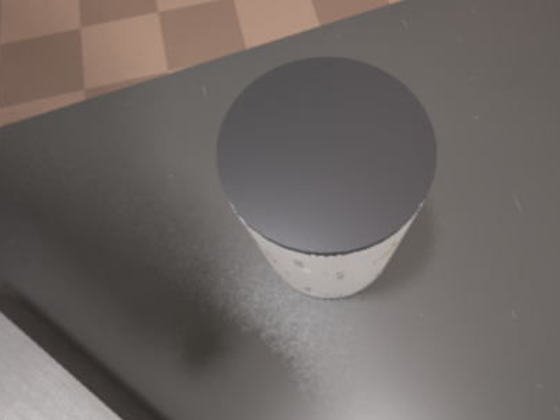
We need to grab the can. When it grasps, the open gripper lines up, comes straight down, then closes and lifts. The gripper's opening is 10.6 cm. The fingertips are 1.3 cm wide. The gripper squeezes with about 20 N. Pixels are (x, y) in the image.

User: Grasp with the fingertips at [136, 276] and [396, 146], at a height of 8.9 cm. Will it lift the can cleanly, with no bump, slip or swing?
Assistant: No.
